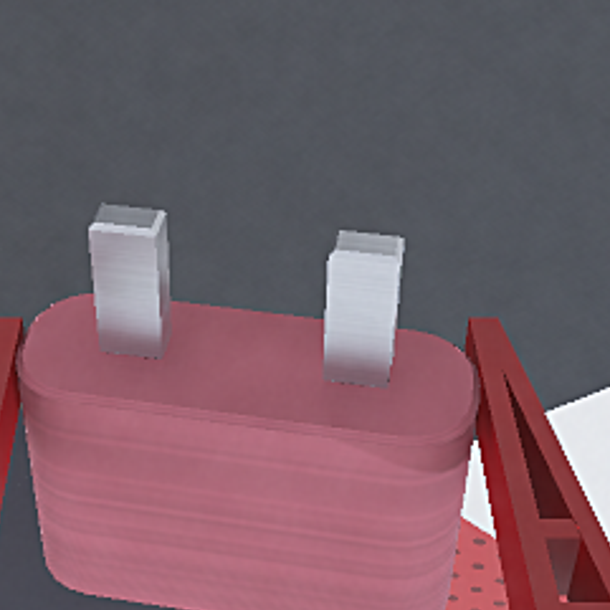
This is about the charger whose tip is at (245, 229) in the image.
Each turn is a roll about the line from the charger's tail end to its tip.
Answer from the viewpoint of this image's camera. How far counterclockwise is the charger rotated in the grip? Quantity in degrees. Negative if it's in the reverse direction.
-11.0
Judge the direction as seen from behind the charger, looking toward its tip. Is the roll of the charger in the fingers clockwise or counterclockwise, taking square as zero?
Counterclockwise
